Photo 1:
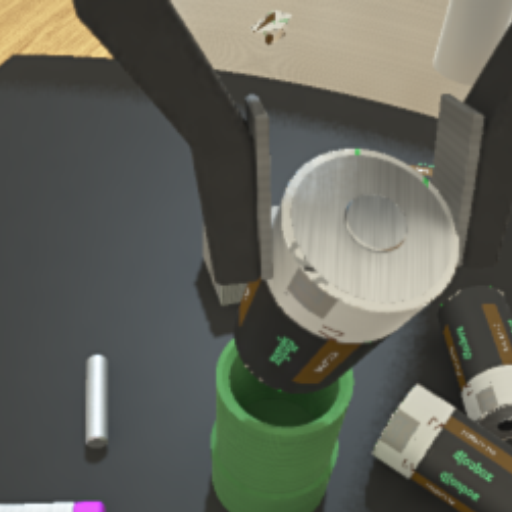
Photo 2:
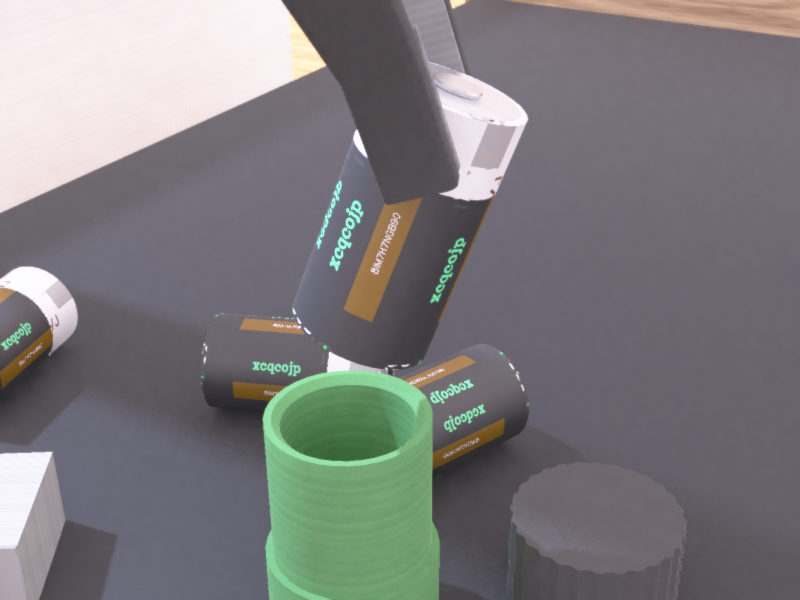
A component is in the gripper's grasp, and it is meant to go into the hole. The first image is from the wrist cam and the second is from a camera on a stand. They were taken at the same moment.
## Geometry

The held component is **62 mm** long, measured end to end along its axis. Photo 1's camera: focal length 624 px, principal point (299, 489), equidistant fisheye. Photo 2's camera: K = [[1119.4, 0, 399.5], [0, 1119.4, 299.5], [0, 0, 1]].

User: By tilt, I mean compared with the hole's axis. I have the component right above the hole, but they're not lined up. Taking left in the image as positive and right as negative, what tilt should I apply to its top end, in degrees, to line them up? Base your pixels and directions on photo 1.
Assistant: 10°
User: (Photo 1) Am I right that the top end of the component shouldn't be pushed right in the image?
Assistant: Yes
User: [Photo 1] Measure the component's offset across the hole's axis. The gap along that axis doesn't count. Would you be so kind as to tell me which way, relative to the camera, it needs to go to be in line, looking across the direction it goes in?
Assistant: Away from the camera
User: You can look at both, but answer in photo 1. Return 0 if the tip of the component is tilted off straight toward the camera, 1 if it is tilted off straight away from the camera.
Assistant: 1
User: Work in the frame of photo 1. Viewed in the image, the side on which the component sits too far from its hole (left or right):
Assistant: Right
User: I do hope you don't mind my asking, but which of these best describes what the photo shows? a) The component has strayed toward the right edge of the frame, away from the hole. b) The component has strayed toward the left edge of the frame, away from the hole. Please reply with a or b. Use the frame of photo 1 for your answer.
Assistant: a
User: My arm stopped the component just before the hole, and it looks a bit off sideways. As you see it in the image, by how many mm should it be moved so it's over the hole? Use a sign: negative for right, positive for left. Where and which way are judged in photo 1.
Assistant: +1.0 mm
